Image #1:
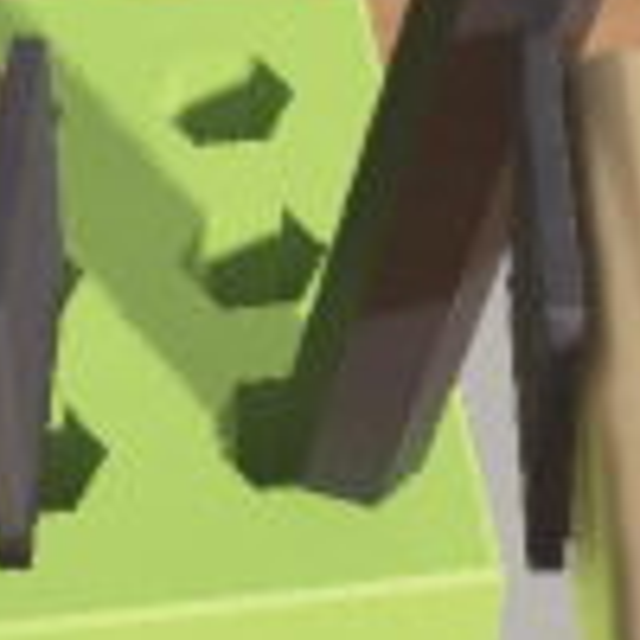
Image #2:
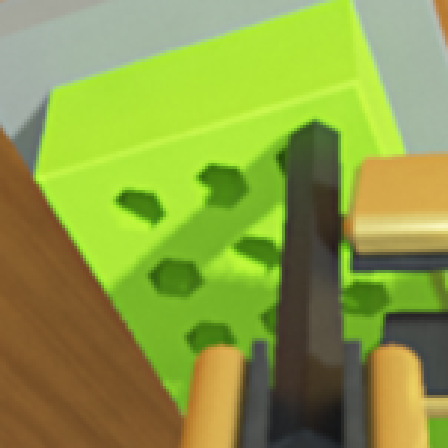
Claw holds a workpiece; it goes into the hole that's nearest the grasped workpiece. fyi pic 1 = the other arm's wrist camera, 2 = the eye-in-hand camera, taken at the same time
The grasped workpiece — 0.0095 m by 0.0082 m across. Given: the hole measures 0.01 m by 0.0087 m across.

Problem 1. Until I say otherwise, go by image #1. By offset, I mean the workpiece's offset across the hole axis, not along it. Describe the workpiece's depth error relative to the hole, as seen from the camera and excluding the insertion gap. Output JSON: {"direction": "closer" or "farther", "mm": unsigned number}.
{"direction": "closer", "mm": 2}
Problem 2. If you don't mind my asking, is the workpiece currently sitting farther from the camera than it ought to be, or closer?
closer
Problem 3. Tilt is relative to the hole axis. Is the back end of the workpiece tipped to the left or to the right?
right
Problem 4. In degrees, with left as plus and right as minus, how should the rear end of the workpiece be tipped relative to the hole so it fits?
+11°
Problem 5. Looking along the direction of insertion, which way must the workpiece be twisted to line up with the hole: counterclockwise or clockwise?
counterclockwise
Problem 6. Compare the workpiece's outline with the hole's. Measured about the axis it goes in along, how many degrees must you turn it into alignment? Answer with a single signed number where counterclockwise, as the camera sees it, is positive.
+18 degrees
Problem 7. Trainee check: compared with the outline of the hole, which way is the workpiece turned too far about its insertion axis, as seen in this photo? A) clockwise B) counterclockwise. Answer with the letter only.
A
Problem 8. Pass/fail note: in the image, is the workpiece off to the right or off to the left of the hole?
Off to the right
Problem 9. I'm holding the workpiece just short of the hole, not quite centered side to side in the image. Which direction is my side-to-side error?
Rightward.
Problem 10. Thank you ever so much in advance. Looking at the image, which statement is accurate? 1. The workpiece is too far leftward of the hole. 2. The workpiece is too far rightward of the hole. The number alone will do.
2
